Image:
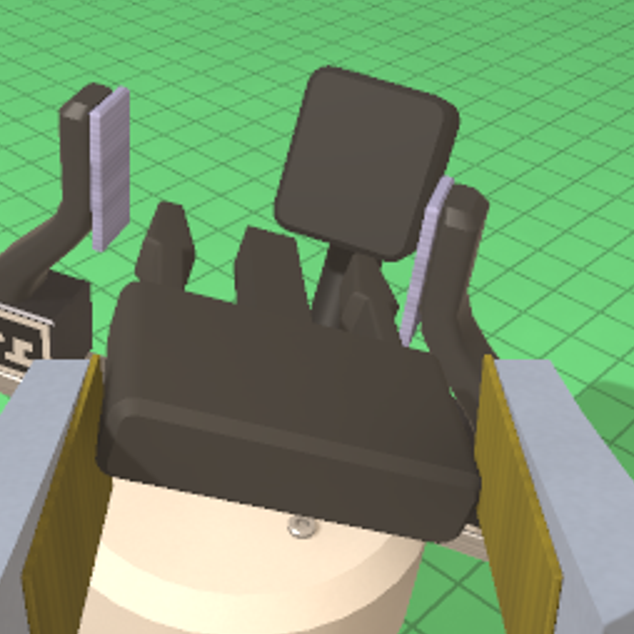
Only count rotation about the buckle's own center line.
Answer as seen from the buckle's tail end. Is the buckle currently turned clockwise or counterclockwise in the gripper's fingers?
clockwise
